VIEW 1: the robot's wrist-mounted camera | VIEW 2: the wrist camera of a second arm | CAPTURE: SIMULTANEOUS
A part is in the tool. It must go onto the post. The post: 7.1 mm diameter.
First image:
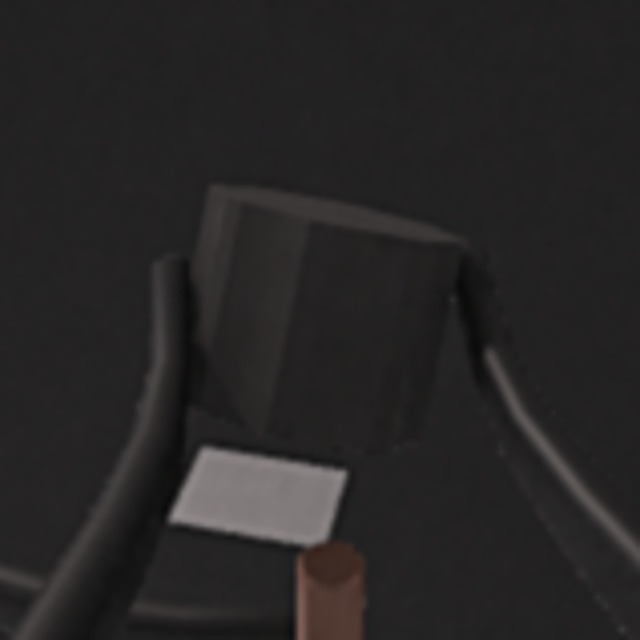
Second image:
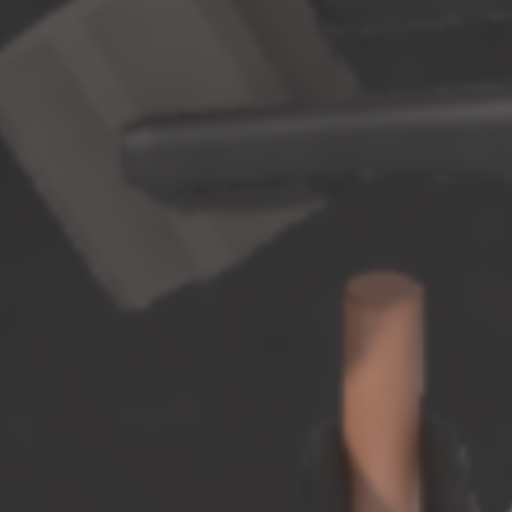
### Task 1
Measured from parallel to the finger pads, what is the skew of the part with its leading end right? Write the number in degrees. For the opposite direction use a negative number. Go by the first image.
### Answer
-14
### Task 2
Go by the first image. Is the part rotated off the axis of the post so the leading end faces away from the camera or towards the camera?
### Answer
Towards
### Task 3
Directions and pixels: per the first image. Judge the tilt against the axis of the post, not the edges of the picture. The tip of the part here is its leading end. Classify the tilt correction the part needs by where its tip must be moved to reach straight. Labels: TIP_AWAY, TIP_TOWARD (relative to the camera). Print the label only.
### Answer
TIP_AWAY
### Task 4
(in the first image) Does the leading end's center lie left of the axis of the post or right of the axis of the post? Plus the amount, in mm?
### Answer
Left, 4.0 mm
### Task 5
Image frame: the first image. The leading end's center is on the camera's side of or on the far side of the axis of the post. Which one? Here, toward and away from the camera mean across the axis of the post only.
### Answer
Far side
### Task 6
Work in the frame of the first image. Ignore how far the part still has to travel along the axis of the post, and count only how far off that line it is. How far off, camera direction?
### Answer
12.3 mm too far from the camera.
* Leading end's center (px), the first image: (294, 413)
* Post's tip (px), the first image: (330, 562)
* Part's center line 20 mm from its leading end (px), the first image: (332, 234)
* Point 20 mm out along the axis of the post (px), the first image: (333, 422)
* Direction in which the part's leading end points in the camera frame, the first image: [-0.20, 0.98, 0.07]
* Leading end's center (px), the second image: (247, 216)
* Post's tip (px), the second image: (382, 287)
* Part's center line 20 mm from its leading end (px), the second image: (118, 16)
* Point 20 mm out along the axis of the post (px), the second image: (384, 78)
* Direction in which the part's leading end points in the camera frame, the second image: [0.52, 0.81, 0.26]
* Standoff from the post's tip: 9.7 mm
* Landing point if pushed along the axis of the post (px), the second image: (250, 316)
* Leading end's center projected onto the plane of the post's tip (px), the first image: (294, 477)
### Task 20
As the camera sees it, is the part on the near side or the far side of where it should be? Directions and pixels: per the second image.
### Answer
the near side
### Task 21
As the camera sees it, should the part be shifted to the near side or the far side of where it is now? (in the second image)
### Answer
the far side
